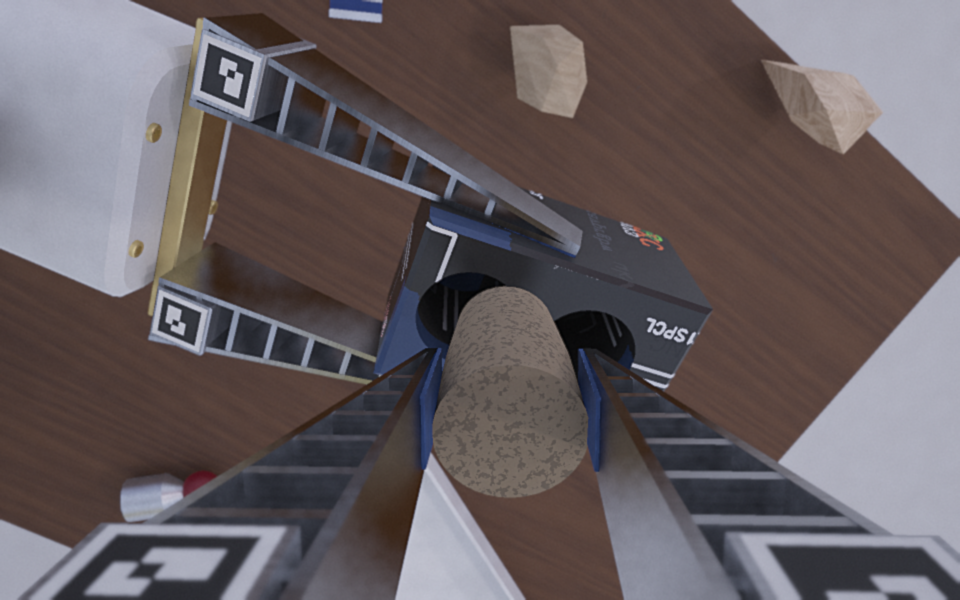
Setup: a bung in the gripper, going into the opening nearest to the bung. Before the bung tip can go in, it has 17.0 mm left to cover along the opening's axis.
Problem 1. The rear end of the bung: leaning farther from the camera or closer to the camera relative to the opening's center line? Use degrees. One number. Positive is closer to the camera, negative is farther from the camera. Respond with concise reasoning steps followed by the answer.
If it were straight, the bung would be seen about 31° from end-on
It's seen about 26° from end-on
Its rear end leans 31 - 26 = 5° closer to the camera, so its tip points farther from the camera
=> 5

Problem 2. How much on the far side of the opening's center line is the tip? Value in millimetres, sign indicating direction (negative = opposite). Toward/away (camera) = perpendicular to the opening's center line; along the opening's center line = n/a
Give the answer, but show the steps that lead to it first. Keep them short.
Tip at (505, 330), opening at (468, 319)
Gap along the axis ≈ 17.0 mm
Pushed straight in, it lands at (501, 297)
Its miss has a component of 20.3 px closer to the camera
Scale that way ≈ 3.31 px/mm
Offset = 20.3 / 3.31 = 6.1 mm
=> -6.1

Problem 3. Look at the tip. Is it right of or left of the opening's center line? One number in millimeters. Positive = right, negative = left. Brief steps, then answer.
Tip at (505, 330), opening at (468, 319)
Gap along the axis ≈ 17.0 mm
Pushed straight in, it lands at (501, 297)
Its miss has a component of 34.1 px right
Scale that way ≈ 3.8 px/mm
Offset = 34.1 / 3.8 = 9.0 mm
=> 9.0

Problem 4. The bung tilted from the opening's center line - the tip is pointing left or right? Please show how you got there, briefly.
Tip at (505, 330)
30 mm back along its center line: (508, 397)
If it were straight, that would be at (513, 407)
The difference has a component of 4.4 px left
At about 4.96 px/mm, that's 4.4 / 4.96 = 0.9 mm
Its rear end leans asin(0.9 / 30) = 2° that way, so its tip points right
=> Right
